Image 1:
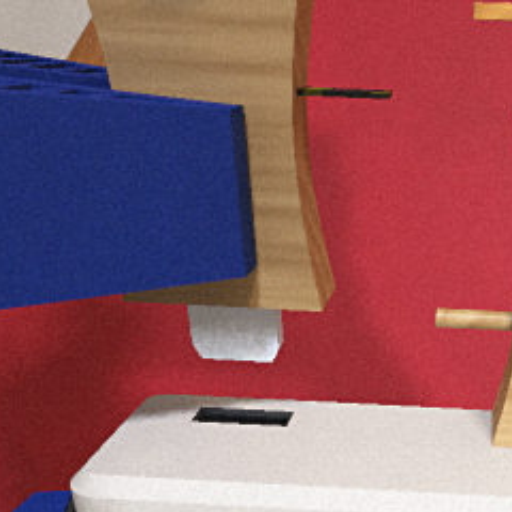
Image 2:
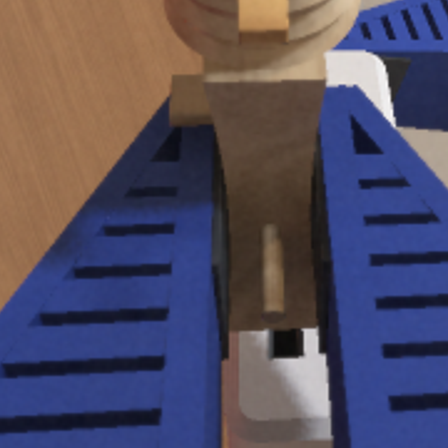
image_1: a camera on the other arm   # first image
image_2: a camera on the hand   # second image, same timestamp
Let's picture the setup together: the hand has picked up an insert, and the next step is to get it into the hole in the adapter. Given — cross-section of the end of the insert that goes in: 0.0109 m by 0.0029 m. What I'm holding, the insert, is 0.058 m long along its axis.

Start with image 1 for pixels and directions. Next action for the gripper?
Move the insert 1 mm toward the camera. Then guide it straight in.
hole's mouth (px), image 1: [243, 416]
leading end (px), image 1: [239, 356]
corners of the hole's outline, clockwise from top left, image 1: [204, 409], [288, 413], [283, 424], [196, 419]
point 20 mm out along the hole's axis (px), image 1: [227, 262]
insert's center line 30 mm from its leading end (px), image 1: [213, 92]
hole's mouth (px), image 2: [284, 315]
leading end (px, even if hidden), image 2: [272, 283]
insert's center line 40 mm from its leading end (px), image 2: [263, 36]
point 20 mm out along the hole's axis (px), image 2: [282, 220]
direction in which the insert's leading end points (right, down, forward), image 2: [-0.03, 0.70, 0.71]
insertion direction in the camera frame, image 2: [-0.03, 0.70, 0.71]
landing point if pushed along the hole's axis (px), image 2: [273, 316]
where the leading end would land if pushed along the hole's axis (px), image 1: [245, 411]
